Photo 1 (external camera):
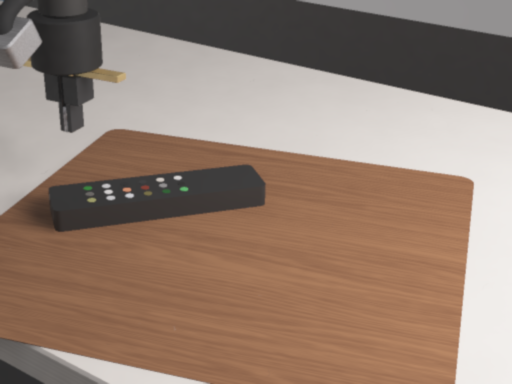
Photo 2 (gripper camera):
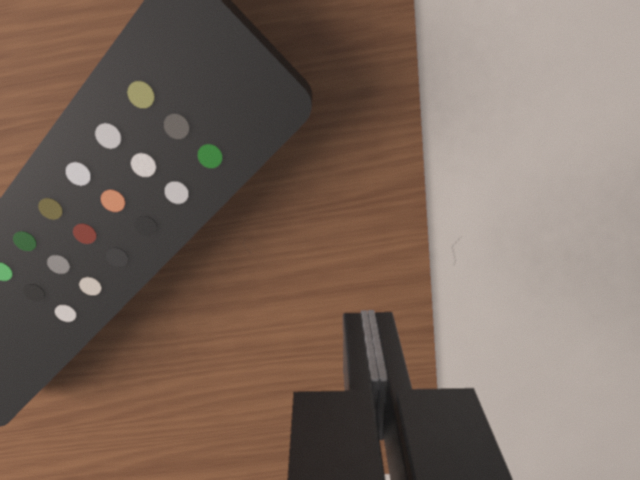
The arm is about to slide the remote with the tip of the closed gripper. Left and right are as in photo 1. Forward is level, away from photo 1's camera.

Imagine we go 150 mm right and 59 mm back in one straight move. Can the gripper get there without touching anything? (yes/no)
yes
